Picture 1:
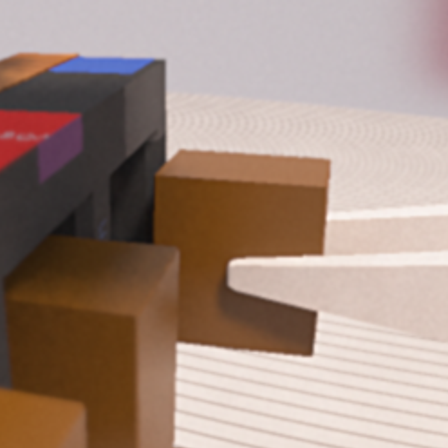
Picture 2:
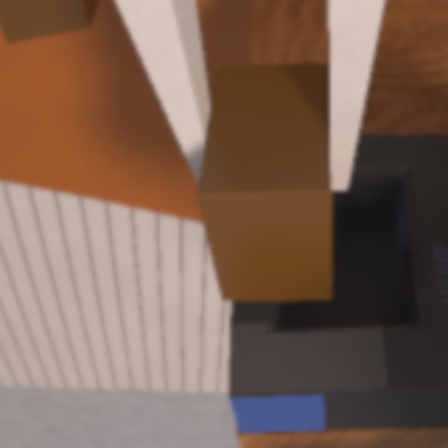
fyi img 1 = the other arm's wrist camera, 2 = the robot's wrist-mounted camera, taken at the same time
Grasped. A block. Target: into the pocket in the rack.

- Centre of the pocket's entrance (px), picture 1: (137, 264)
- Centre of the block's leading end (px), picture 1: (165, 242)
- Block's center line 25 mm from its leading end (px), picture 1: (299, 253)
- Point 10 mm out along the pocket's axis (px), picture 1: (194, 270)
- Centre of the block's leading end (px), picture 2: (279, 234)
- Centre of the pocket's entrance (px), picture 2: (344, 240)
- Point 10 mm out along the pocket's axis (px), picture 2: (345, 207)
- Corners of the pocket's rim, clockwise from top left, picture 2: (277, 173), (402, 170), (420, 320), (277, 324)
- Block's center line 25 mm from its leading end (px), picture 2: (270, 141)
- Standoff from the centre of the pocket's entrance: 2.0 mm
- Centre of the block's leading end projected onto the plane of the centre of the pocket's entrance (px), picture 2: (280, 240)
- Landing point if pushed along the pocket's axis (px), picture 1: (155, 241)
